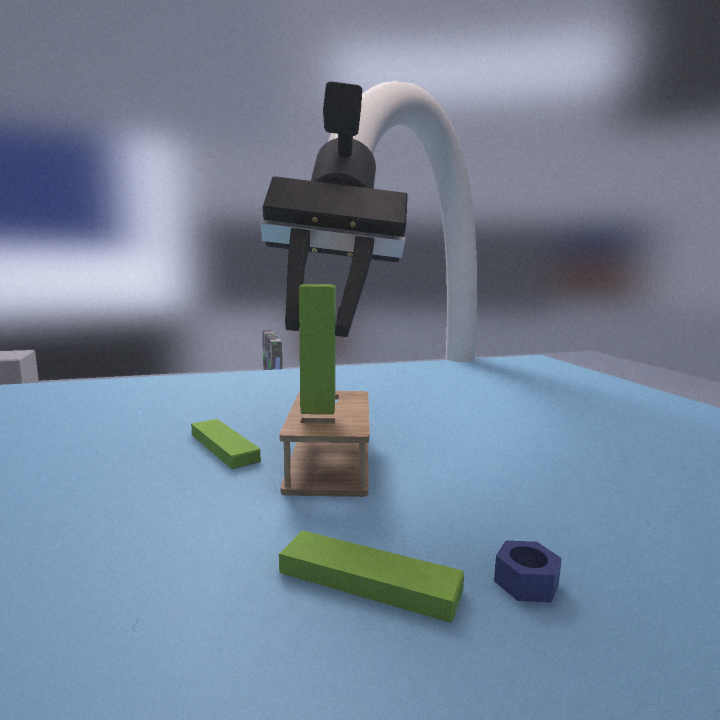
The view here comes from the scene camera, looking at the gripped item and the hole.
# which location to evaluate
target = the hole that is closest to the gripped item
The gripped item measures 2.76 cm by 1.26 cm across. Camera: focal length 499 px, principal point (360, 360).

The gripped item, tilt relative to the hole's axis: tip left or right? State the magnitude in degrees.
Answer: 0 deg
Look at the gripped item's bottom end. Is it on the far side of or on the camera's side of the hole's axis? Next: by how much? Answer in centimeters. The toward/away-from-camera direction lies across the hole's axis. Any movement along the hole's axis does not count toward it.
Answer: Can't tell exactly from this view: somewhere between 0.20 cm to the camera's side and 0.90 cm to the far side. I'd look again from closer, or from another side.
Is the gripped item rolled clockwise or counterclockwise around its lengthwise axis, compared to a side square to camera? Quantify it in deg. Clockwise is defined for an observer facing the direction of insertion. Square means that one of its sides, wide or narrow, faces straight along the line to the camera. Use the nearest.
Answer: Clockwise, 5 deg
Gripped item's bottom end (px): (318, 412)
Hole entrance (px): (317, 420)
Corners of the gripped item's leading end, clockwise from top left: (303, 410), (333, 410), (332, 414), (301, 414)
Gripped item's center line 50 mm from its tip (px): (317, 352)
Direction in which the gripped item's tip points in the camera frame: [-0.01, 0.98, 0.21]
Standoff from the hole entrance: 0.72 cm
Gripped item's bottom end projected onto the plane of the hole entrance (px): (318, 420)
